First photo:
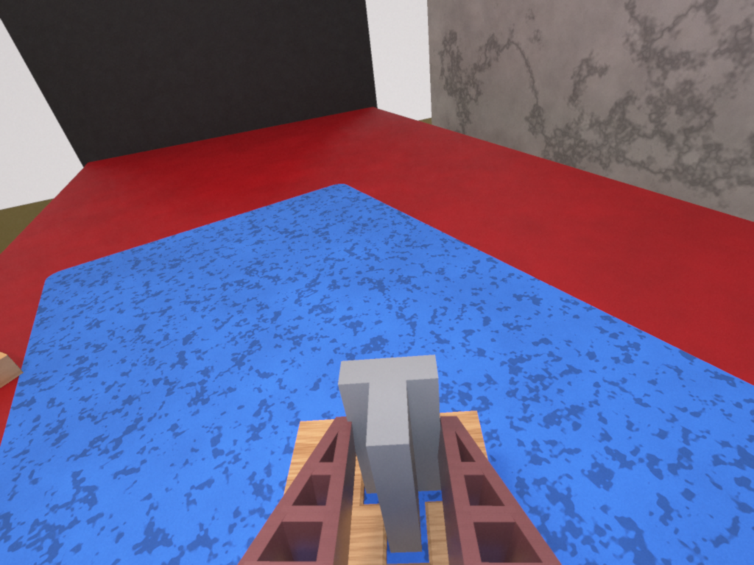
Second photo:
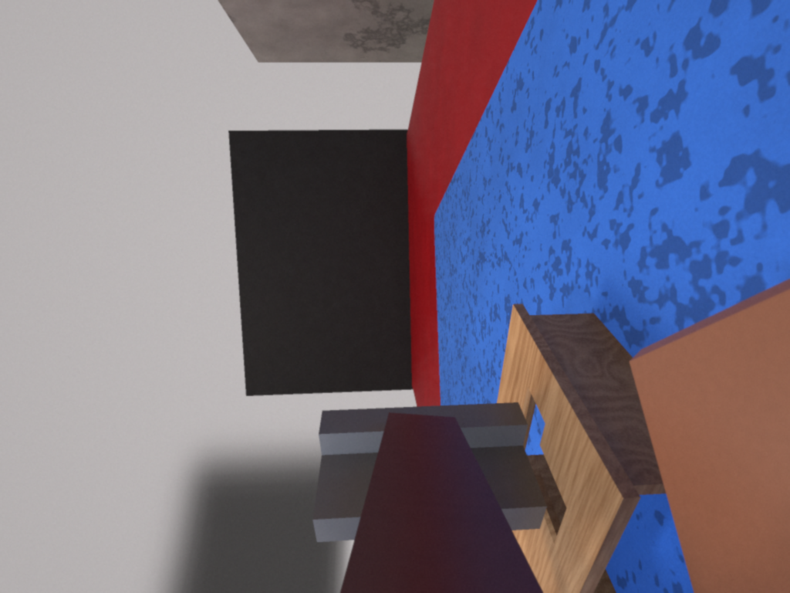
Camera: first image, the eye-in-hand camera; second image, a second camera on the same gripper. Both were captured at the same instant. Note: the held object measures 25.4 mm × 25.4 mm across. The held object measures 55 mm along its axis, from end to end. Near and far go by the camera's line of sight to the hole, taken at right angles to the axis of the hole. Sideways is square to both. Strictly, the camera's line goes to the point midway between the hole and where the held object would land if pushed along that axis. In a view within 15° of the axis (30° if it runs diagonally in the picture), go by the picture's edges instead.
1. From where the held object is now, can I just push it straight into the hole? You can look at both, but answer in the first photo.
Yes. It's lined up and straight, so push it straight in.
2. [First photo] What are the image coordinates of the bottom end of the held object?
[404, 506]
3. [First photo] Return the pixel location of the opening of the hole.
[405, 510]
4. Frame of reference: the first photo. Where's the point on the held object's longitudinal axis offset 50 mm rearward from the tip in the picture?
[389, 408]
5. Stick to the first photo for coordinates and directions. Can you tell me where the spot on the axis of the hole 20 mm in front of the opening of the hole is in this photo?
[400, 477]
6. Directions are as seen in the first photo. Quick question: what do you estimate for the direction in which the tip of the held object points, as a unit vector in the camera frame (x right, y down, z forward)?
[0.11, 0.82, 0.56]
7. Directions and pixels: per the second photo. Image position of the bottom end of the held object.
[526, 471]
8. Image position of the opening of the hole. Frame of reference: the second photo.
[537, 469]
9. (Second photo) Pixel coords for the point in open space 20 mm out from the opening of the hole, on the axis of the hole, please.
[464, 472]
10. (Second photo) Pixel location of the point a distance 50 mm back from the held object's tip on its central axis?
[338, 481]
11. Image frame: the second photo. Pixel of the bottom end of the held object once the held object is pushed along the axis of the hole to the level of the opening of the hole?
[537, 470]
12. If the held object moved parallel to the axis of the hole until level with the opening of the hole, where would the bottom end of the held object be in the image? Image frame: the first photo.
[405, 511]
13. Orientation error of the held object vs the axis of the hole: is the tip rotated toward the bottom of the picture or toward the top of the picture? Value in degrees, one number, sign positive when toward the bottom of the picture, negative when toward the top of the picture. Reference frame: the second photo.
0
